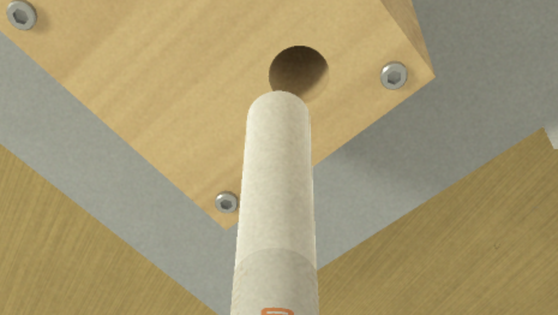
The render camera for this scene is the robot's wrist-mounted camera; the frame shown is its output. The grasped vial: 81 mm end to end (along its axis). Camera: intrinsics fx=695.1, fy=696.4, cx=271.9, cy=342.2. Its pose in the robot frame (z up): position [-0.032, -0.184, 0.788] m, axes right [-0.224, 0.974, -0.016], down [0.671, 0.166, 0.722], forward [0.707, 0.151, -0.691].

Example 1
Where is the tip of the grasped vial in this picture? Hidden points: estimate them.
(278, 117)

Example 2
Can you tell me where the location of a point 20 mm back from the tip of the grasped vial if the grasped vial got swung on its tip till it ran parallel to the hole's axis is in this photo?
(277, 187)

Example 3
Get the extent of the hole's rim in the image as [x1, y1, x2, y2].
[268, 45, 329, 104]

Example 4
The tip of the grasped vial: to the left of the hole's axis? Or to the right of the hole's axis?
left

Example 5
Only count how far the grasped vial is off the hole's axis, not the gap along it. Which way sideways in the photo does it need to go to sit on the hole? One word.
right

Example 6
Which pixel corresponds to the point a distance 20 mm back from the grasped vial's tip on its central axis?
(277, 187)

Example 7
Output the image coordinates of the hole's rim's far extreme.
(298, 104)

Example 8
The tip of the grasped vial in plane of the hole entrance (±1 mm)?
no

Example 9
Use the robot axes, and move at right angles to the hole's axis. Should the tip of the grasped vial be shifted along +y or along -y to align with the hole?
+y

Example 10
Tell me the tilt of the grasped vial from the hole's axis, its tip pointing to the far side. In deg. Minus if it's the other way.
0

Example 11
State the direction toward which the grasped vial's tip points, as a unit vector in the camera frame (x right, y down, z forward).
[0.02, -0.72, 0.69]

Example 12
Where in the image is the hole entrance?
(299, 76)

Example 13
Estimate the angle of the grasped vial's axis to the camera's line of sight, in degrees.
28

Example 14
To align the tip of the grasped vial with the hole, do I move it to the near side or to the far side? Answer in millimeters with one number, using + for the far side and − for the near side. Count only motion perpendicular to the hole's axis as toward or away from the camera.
+1

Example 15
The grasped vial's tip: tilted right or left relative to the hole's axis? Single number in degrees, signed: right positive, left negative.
0

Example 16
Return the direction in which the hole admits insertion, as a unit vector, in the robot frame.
[0.00, 0.00, -1.00]

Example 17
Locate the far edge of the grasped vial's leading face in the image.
(279, 143)

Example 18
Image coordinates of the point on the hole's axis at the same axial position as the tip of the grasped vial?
(300, 125)

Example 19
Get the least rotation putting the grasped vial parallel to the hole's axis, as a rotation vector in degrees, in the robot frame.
[0, 0, 0]

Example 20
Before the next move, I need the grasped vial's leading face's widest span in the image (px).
56

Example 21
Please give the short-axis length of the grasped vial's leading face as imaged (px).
52
